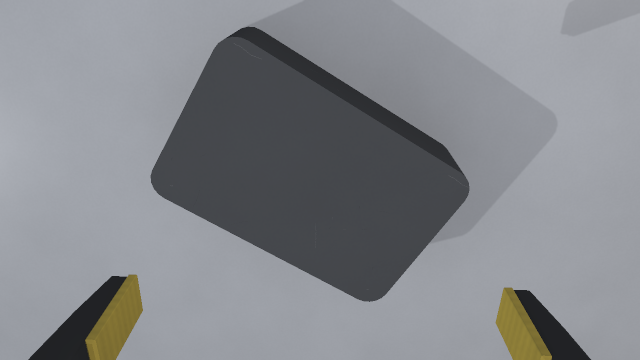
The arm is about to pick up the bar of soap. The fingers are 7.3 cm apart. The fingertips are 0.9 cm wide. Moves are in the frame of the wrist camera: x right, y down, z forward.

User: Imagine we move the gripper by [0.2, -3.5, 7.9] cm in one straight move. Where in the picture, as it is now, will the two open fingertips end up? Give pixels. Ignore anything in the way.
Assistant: [227, 146] and [421, 153]

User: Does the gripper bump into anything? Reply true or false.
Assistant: true
